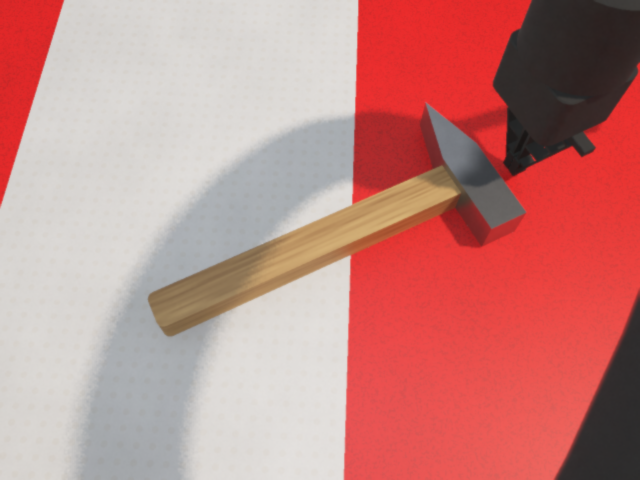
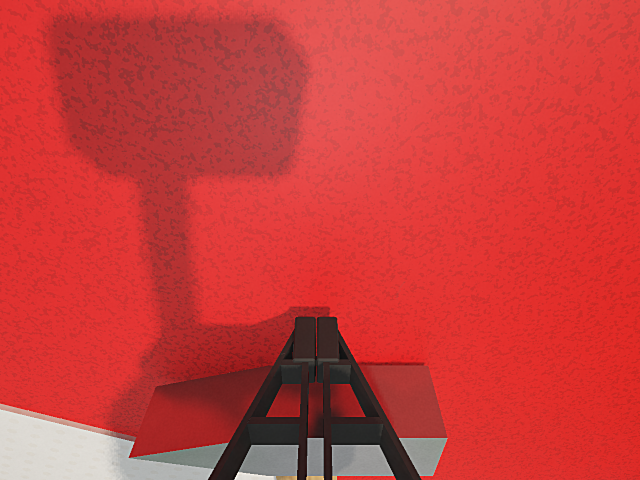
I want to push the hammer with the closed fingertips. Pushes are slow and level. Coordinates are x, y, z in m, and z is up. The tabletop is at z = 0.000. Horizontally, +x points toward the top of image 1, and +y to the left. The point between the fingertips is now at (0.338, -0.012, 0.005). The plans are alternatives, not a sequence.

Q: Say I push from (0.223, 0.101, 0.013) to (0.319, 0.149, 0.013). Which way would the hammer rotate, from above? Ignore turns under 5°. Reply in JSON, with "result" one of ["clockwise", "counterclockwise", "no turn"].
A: {"result": "clockwise"}

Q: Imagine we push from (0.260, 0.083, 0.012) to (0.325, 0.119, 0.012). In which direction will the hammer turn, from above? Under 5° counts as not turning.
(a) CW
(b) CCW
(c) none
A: a

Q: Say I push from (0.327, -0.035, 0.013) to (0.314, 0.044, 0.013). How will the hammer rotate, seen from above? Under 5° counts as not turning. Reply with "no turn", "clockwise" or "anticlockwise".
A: no turn

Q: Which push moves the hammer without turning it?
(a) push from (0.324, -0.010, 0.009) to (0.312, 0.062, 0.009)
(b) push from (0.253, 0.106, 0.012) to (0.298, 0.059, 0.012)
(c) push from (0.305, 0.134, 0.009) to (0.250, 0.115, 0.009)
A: (a)

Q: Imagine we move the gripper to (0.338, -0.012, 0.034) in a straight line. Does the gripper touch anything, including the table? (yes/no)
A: no

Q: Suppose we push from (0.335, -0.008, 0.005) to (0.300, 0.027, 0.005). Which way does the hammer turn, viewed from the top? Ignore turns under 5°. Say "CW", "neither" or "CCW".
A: CW

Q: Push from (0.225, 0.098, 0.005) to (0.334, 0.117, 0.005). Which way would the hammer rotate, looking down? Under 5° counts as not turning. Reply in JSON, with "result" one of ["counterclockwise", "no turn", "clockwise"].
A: {"result": "clockwise"}

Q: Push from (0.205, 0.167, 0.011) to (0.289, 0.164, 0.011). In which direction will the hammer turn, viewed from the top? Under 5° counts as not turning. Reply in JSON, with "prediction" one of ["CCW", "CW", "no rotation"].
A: {"prediction": "CW"}

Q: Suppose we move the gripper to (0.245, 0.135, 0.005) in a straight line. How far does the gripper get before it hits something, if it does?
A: About 0.022 m

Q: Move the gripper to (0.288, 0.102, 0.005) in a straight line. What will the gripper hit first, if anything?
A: The hammer
